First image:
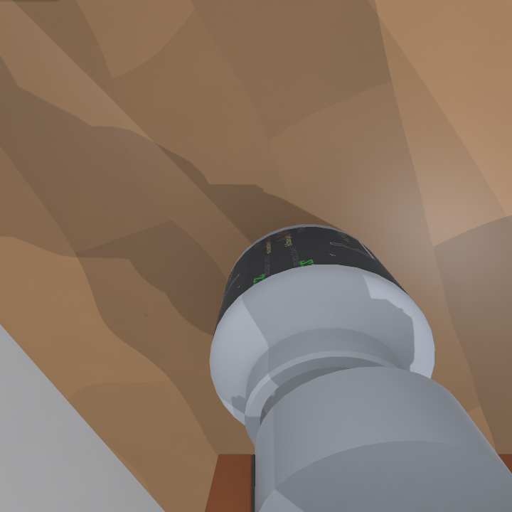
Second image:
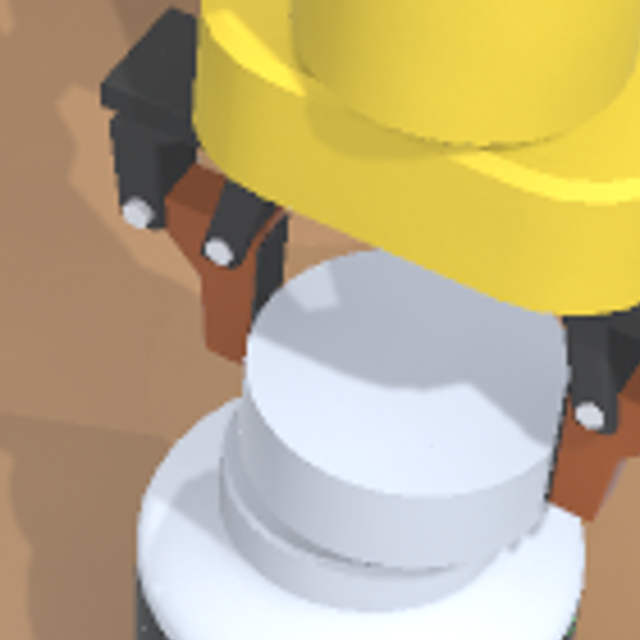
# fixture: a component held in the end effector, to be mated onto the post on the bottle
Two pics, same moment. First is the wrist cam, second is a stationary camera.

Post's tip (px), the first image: (332, 423)
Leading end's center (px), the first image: (358, 446)
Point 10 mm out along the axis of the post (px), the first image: (340, 459)
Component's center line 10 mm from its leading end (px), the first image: (372, 489)
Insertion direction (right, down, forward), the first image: [0.03, -0.39, 0.92]
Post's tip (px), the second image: (370, 456)
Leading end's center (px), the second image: (402, 441)
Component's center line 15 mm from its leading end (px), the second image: (411, 379)
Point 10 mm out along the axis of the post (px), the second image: (374, 415)
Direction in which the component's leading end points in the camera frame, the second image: [-0.11, 0.69, 0.71]
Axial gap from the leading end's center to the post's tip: 6.5 mm
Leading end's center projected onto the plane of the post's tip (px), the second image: (400, 468)
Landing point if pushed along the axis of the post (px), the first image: (352, 423)
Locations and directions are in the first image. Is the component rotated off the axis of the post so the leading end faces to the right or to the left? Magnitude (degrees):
Left, 2°
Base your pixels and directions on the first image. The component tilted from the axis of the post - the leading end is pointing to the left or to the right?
Left
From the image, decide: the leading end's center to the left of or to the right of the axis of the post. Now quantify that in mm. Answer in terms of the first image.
Right, 5.3 mm
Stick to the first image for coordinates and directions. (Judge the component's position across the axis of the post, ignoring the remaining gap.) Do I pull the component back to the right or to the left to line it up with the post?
left
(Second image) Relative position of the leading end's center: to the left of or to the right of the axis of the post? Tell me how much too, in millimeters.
Right, 5.1 mm
